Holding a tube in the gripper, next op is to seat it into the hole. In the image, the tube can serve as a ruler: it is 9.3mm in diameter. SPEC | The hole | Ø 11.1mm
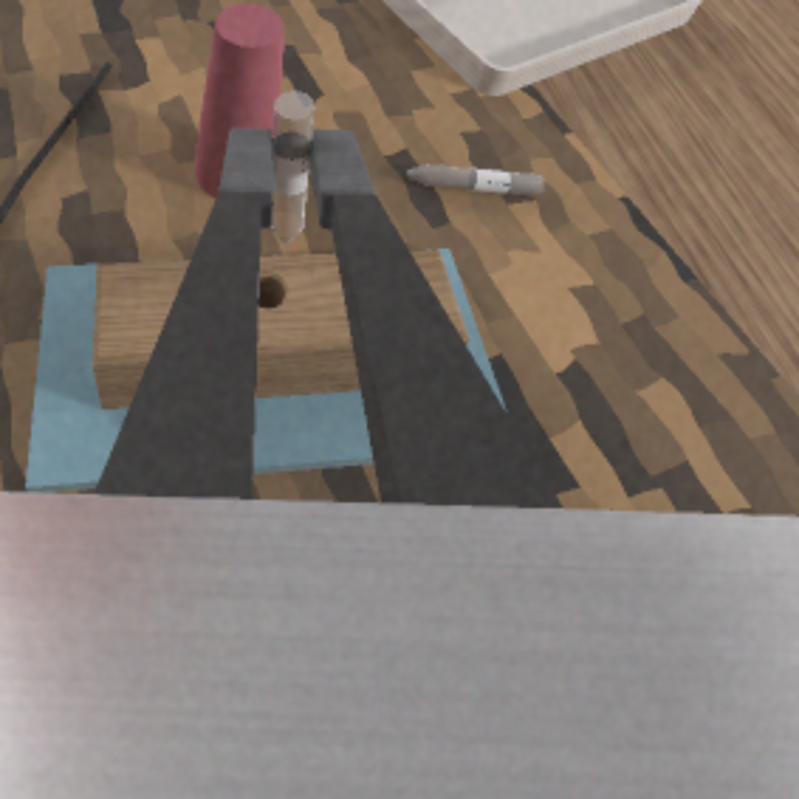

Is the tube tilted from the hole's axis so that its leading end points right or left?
Right

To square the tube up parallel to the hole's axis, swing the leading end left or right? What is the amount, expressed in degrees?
5 degrees left

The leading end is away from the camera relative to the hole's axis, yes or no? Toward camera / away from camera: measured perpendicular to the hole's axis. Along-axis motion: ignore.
Yes

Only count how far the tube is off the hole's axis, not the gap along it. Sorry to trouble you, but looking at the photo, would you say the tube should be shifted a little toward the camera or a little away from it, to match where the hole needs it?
toward

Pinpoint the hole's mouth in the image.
(267, 290)

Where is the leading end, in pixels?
(286, 240)

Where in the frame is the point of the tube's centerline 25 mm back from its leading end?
(289, 189)

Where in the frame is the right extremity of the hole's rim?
(285, 294)

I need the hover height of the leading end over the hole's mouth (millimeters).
12.2

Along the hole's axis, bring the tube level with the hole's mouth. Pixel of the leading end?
(281, 262)

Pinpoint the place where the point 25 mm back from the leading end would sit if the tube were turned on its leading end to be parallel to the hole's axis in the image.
(298, 188)
